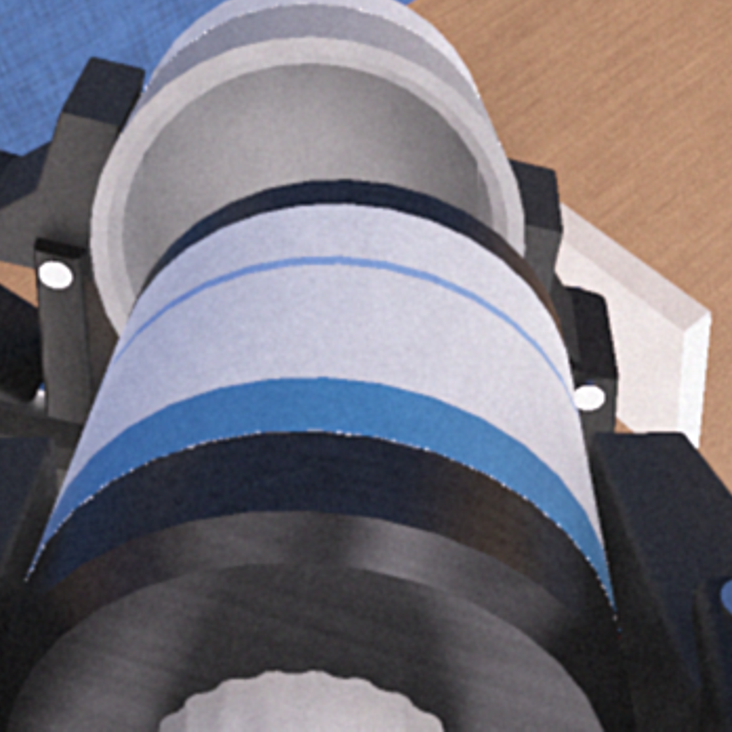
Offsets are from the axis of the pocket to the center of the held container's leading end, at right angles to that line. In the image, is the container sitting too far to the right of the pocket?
Yes

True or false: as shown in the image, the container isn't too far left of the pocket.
True

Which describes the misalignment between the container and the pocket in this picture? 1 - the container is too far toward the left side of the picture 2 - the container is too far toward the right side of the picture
2

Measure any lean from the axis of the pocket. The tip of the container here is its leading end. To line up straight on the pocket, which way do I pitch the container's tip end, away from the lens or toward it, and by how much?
Away from the lens, 7.7°

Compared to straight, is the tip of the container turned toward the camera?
Yes

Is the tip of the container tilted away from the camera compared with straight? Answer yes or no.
no

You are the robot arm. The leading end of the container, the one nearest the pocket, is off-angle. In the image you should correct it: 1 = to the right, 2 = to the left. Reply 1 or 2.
2

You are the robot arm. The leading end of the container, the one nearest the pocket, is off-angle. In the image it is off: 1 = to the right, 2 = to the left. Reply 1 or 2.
1

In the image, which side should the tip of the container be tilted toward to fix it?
Left
